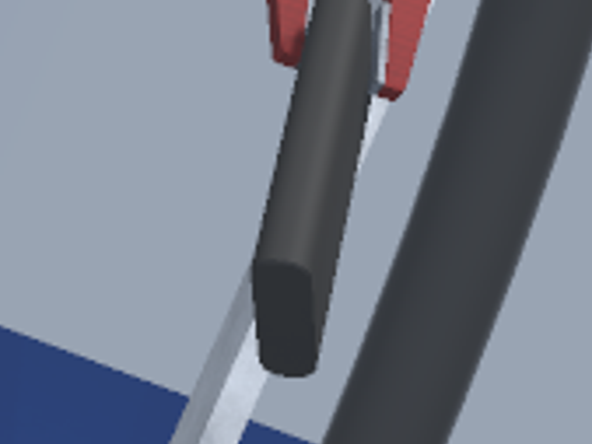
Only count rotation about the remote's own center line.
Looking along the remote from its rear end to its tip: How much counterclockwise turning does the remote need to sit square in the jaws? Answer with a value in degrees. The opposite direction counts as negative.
+26
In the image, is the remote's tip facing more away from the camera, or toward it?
toward
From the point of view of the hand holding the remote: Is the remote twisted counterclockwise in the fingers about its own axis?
no
